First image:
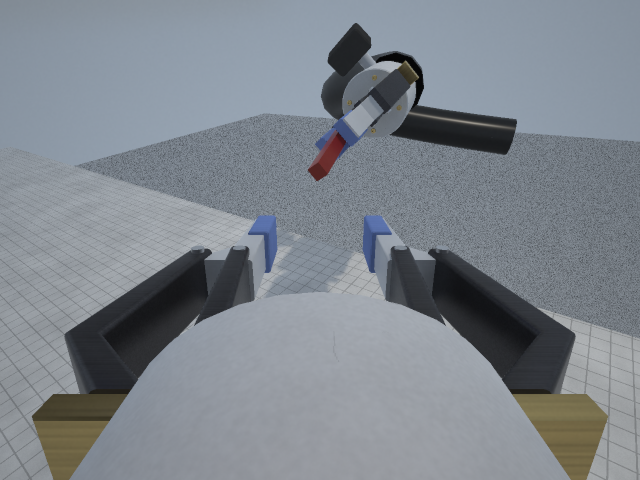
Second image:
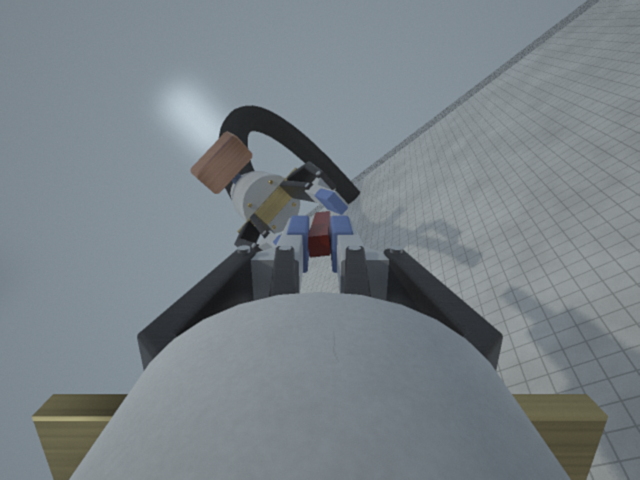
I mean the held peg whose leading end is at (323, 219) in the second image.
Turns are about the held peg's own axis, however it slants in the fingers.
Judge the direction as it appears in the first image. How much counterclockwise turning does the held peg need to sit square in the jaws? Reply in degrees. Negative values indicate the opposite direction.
7
